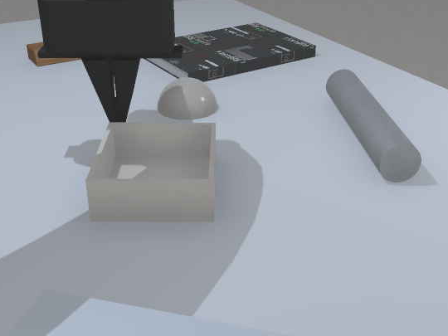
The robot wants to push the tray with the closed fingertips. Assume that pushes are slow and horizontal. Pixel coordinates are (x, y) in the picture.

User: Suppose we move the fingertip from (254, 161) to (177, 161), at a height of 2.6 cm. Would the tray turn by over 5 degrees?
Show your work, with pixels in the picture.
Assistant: In the picture, it goes mostly left.
The center of mass is at (157, 174). Projected to the push's height, it's at (157, 161).
The push's line passes through the center of mass.
Pushing left, through the center of mass, slides it with almost no turn.
Answer: No.
